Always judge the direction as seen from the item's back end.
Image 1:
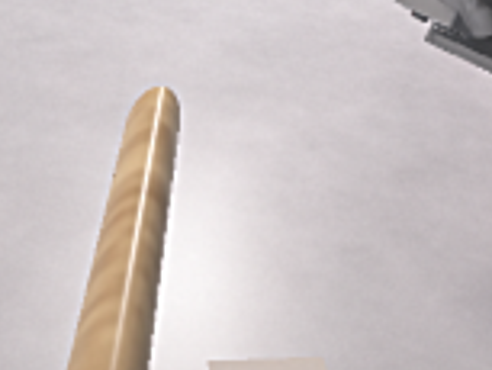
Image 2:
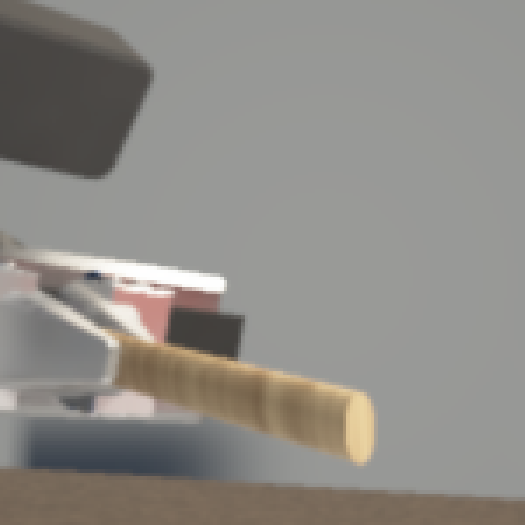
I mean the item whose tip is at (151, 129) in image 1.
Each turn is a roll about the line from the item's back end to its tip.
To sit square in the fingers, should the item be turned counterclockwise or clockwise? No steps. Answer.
Counterclockwise
